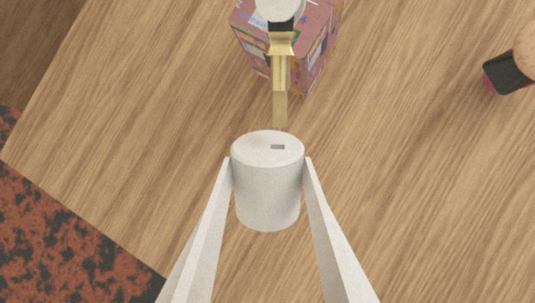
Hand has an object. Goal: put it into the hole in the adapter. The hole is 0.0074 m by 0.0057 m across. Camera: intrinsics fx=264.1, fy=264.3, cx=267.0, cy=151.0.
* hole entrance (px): (277, 146)
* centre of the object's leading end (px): (279, 125)
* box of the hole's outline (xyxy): [270, 143, 284, 149]
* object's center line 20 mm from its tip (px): (280, 84)
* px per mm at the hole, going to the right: 1.9
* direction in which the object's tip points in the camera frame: [0.01, 0.94, 0.33]
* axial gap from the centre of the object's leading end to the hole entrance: 12.7 mm
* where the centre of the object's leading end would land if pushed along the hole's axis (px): (279, 147)
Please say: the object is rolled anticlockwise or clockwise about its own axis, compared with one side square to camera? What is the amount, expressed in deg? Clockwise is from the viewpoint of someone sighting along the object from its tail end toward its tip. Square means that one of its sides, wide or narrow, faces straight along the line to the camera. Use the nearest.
Hard to tell from this view: probably between 27° clockwise and 8° anticlockwise. A closer look or another angle would help.
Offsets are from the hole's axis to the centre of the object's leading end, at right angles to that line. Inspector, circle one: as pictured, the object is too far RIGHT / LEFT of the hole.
Right
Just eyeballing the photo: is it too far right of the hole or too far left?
It's too far right.
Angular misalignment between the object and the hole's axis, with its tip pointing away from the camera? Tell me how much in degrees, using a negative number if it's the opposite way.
-11
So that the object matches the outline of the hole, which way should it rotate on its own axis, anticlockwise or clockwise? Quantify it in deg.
Unclear from this view: somewhere between 13° clockwise and 22° anticlockwise. I'd look again from closer, or from another side.
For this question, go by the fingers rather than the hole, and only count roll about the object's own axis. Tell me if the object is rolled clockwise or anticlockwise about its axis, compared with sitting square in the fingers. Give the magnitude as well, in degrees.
Can't tell exactly from this view: somewhere between 13° clockwise and 21° anticlockwise. I'd look again from closer, or from another side.
